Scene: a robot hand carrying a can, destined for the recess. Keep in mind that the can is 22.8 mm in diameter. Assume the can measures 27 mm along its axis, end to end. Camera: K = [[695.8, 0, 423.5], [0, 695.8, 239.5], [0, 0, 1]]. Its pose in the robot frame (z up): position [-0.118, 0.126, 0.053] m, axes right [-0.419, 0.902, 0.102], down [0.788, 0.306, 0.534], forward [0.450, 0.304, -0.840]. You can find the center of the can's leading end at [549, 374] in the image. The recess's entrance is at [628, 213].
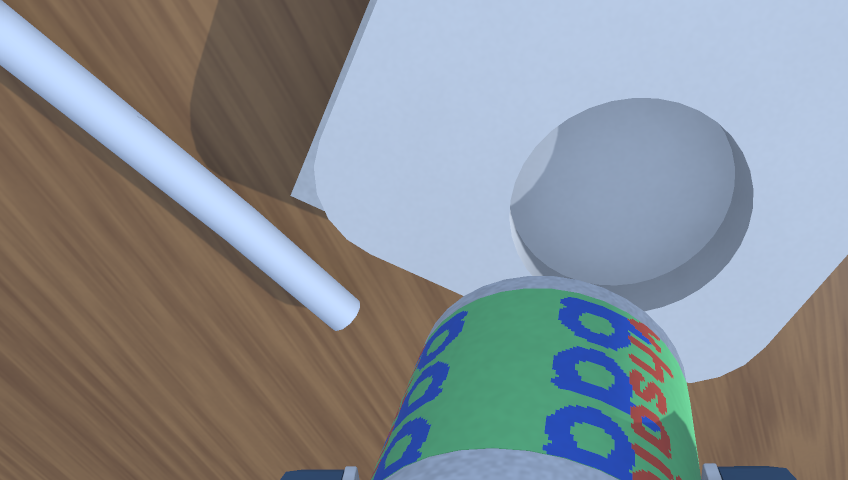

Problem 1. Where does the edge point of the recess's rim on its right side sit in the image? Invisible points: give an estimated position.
[752, 183]

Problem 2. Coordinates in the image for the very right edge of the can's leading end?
[658, 362]

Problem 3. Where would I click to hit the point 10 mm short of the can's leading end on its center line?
[539, 455]

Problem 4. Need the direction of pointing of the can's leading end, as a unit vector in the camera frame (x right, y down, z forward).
[0.23, -0.46, 0.86]

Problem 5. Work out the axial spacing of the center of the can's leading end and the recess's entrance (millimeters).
29.7

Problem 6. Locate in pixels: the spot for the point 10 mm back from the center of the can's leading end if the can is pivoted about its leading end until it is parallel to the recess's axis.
[558, 456]

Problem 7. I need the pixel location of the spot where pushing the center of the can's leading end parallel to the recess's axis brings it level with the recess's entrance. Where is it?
[533, 228]

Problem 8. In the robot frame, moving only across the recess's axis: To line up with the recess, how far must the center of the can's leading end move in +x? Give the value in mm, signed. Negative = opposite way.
-7.1

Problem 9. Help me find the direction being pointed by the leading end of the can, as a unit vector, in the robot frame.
[-0.07, 0.33, -0.94]

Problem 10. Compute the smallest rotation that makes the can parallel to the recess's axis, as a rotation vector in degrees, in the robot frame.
[-7, -4, -1]

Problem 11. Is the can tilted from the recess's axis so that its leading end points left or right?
right

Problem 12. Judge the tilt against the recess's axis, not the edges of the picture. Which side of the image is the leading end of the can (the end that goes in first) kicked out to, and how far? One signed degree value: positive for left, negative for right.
-8°
